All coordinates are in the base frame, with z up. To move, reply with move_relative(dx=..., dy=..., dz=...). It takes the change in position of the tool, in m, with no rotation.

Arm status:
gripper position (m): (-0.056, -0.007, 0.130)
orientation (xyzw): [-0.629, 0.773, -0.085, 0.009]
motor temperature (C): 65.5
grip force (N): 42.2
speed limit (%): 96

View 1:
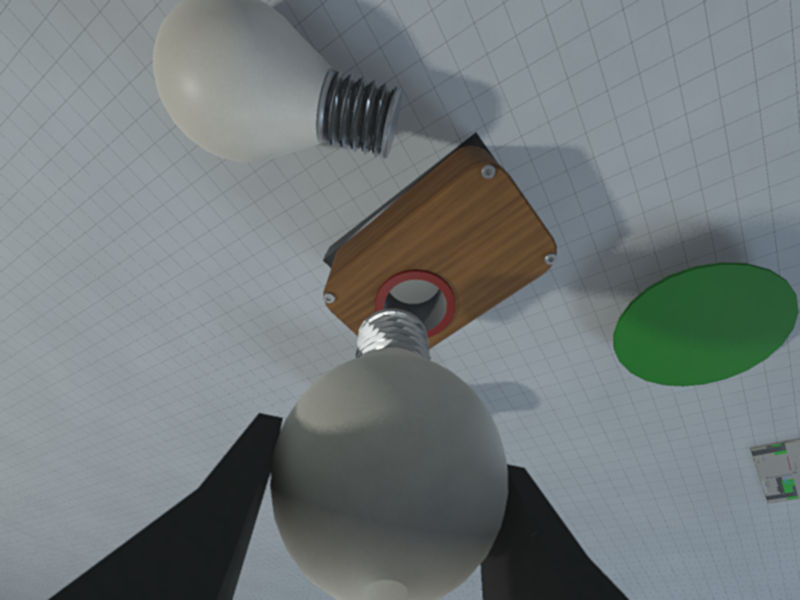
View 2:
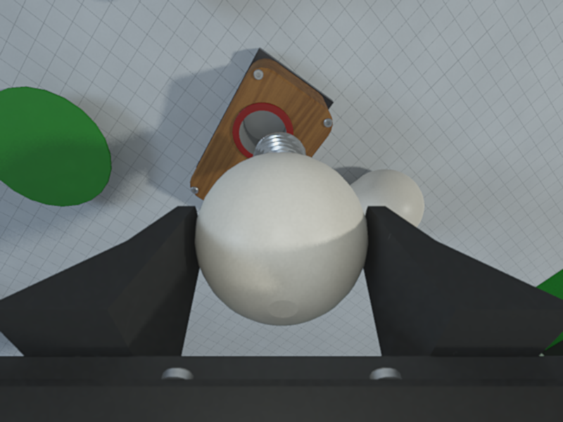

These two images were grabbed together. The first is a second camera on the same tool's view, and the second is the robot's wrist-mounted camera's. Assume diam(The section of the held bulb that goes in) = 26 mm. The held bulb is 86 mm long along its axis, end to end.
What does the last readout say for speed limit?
96%
